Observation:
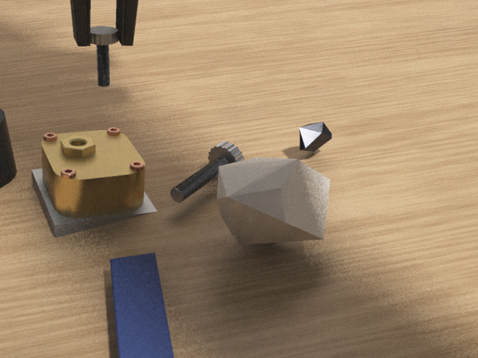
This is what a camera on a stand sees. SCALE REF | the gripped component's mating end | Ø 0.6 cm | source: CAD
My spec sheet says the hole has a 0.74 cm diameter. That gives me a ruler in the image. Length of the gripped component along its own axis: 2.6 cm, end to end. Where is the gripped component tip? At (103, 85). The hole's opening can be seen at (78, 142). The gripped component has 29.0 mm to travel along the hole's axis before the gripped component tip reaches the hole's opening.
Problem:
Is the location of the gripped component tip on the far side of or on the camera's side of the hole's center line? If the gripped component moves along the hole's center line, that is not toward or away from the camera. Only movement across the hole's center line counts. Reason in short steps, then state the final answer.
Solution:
Tip at (103, 85), hole at (78, 142)
Gap along the axis ≈ 29.0 mm
Pushed straight in, it lands at (103, 141)
Its miss has a component of 1.6 px away from the camera
Scale that way ≈ 0.87 px/mm
Offset = 1.6 / 0.87 = 1.8 mm
Answer: far side
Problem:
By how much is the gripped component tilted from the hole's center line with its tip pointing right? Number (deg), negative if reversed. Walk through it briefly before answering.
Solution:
Tip at (103, 85)
20 mm back along its center line: (102, 43)
If it were straight, that would be at (104, 43)
The difference has a component of 1.8 px left
At about 2.23 px/mm, that's 1.8 / 2.23 = 0.8 mm
Its back end leans asin(0.8 / 20) = 2° that way, so its tip points right
Answer: 2
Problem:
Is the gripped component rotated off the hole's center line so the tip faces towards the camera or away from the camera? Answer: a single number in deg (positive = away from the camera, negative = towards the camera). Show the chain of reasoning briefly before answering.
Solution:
Tip at (103, 85)
20 mm back along its center line: (102, 43)
If it were straight, that would be at (104, 43)
The difference has a component of 0.3 px away from the camera
At about 0.67 px/mm, that's 0.3 / 0.67 = 0.4 mm
Its back end leans asin(0.4 / 20) = 1° that way, so its tip points towards the camera
Answer: -1
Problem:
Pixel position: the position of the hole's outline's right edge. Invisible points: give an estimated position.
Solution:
(85, 142)
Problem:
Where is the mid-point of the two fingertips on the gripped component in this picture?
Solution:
(103, 41)
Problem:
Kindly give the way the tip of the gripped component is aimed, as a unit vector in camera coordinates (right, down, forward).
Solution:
[-0.05, 0.89, 0.45]
